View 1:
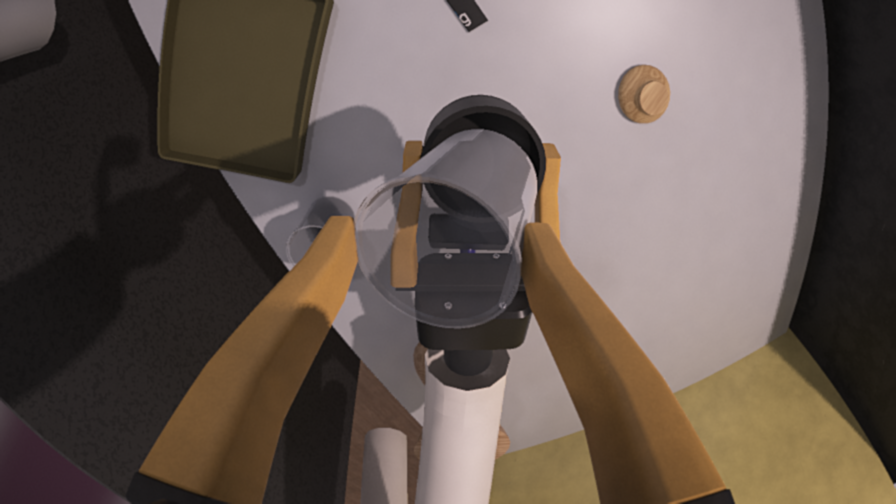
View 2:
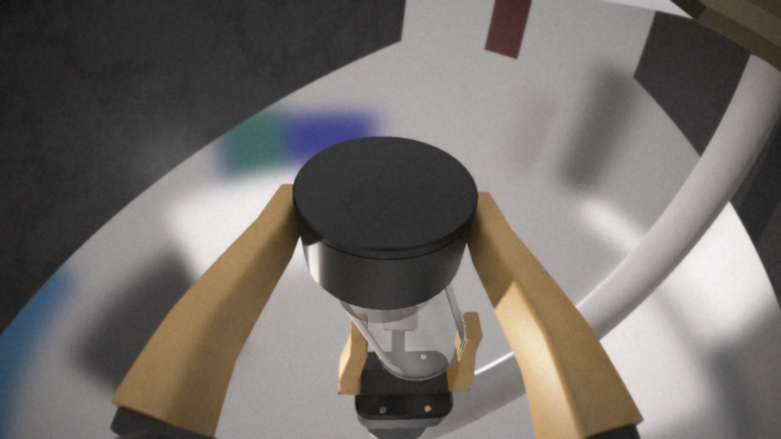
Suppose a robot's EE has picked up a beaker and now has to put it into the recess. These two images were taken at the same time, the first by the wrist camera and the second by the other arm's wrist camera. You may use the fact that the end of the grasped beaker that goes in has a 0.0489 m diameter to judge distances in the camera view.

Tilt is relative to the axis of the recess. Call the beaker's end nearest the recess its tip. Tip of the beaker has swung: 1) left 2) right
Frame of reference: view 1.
2
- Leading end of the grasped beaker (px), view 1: (481, 183)
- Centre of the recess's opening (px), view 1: (484, 167)
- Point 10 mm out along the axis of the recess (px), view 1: (486, 175)
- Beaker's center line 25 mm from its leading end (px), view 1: (465, 208)
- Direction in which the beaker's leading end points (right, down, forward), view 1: [0.32, -0.53, 0.79]
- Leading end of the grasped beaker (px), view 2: (388, 273)
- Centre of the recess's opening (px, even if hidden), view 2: (383, 242)
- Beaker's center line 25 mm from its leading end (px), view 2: (403, 303)
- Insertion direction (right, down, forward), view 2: [0.04, -0.73, -0.68]
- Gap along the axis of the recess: 19 mm
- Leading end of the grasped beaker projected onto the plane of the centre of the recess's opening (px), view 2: (390, 242)
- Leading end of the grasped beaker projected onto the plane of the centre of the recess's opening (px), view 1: (478, 167)

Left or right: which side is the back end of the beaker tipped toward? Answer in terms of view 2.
Right

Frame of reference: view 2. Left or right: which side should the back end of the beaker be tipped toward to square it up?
Left
